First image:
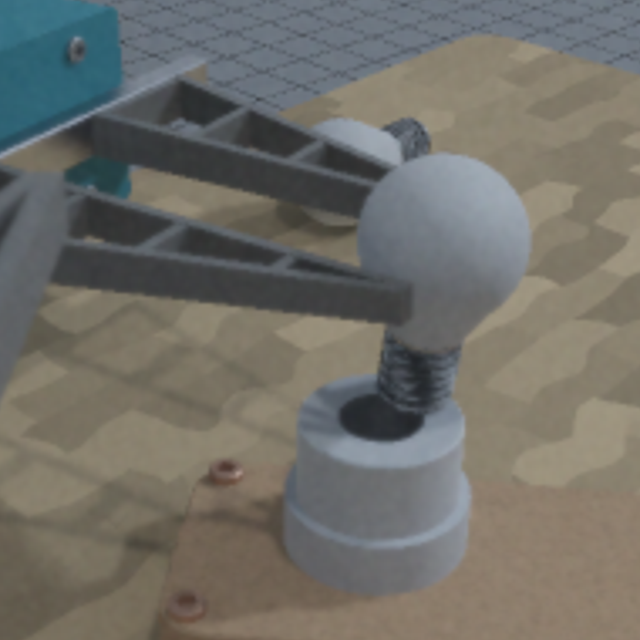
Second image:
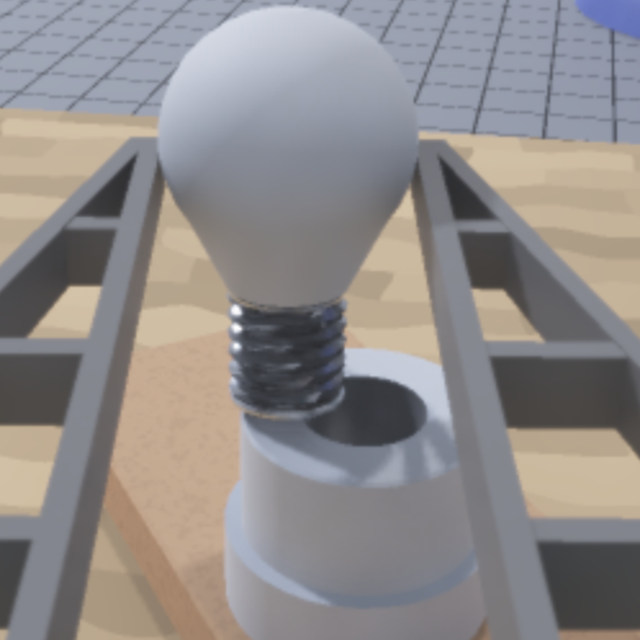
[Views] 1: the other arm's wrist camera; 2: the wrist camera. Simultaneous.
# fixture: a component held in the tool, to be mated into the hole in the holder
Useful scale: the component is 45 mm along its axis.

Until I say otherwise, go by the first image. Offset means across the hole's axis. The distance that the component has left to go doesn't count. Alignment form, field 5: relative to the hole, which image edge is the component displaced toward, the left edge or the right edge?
Right edge

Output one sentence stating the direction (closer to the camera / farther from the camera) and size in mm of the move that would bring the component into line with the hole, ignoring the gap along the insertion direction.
Move it 7 mm closer to the camera.

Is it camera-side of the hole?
No.

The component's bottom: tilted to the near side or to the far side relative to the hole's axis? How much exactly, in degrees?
3° to the far side

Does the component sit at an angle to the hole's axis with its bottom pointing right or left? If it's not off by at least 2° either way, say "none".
left

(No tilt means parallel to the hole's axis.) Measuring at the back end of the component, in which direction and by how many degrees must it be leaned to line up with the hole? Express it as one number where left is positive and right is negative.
+6°
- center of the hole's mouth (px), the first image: x=381, y=417
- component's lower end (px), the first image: x=413, y=391
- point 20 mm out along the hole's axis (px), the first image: x=386, y=316
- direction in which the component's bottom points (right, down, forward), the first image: [-0.15, 0.85, 0.51]
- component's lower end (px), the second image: x=286, y=396
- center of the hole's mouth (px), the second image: x=363, y=409
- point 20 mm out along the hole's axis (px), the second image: x=369, y=255
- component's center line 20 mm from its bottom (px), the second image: x=287, y=234
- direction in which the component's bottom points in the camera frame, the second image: [-0.01, 0.96, 0.29]
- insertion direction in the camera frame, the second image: [-0.01, 0.91, 0.41]
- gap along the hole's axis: 1 mm
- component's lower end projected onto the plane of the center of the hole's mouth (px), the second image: x=286, y=403
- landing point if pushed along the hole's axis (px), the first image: x=412, y=396

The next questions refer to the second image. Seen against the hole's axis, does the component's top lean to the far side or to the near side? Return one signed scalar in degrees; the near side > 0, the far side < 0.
-7

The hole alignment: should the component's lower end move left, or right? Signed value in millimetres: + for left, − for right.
-9

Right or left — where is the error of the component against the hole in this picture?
Left
